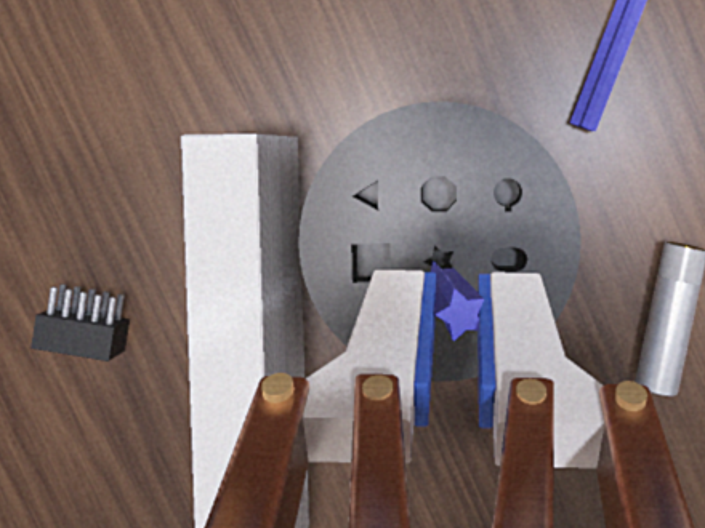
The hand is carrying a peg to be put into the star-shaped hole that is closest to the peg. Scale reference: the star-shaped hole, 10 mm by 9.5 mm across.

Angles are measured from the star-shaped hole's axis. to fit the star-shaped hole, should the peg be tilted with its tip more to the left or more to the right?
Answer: right
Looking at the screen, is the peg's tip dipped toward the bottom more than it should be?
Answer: Yes
